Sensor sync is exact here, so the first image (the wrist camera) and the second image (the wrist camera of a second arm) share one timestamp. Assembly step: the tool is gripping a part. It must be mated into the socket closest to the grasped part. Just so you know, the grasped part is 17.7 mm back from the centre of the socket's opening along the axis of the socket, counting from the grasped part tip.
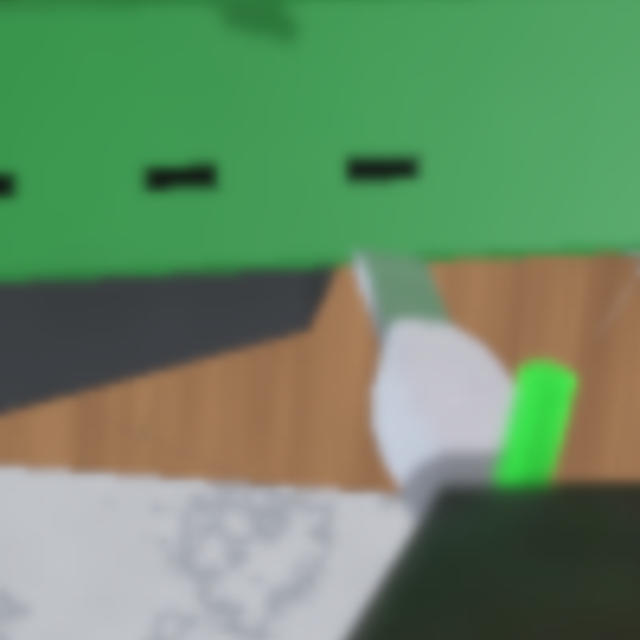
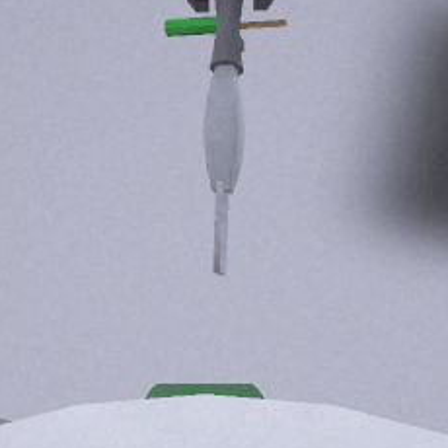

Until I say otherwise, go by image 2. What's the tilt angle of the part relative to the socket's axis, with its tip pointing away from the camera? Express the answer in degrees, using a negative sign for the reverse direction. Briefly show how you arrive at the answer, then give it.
If it were straight, the part would be seen about 91° from end-on
It's seen about 97° from end-on
Its tail end leans 97 - 91 = 6° further from the camera, so its tip points nearer to the camera
So: -6
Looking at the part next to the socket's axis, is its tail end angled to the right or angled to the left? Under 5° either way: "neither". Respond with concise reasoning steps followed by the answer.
Tip at (219, 273)
30 mm back along its center line: (226, 67)
If it were straight, that would be at (219, 61)
The difference has a component of 6.9 px to the right
At about 6.98 px/mm, that's 6.9 / 6.98 = 1.0 mm
Its tail end leans asin(1.0 / 30) = 2° that way, so its tip points to the left
So: neither
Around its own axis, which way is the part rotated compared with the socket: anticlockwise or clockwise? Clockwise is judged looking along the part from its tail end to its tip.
Clockwise
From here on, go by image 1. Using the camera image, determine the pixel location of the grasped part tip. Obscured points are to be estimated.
(389, 261)
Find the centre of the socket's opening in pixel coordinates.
(381, 169)
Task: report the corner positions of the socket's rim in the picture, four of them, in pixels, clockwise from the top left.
(344, 158), (417, 155), (418, 179), (346, 182)
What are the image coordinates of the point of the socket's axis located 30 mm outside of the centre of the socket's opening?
(398, 348)
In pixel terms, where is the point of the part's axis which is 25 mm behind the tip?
(460, 453)
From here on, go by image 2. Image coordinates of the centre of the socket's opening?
(221, 396)
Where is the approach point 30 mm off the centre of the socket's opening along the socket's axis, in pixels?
(221, 186)
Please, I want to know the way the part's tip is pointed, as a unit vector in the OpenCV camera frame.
[-0.03, 1.00, -0.06]
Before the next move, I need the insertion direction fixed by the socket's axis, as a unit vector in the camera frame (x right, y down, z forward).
[0.00, 1.00, 0.04]
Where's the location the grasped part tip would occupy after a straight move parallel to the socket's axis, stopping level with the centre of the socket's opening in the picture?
(219, 396)
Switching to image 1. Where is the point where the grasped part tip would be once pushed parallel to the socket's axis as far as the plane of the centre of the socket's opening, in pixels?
(380, 164)
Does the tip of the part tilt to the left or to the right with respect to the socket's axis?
Left
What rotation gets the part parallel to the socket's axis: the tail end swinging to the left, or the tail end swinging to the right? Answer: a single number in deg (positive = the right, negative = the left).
-6
